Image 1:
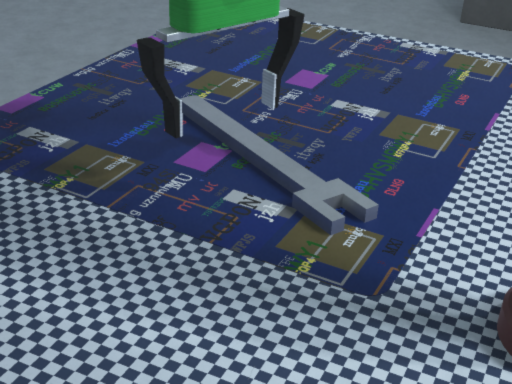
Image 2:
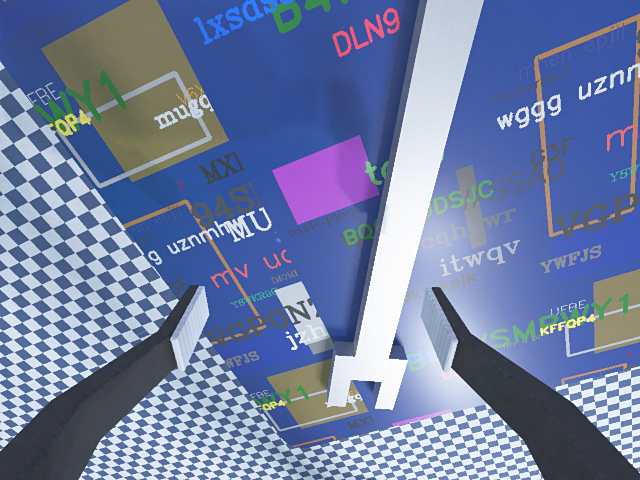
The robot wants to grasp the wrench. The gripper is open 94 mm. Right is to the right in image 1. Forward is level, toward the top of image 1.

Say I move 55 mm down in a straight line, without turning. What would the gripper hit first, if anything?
The wrench
